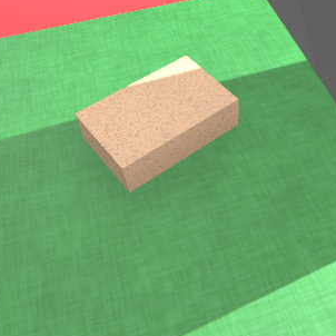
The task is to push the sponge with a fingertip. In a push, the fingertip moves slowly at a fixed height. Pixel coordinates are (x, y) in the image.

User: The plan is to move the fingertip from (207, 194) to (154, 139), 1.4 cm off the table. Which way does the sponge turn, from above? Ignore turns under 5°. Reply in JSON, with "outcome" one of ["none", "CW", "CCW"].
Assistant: {"outcome": "CW"}
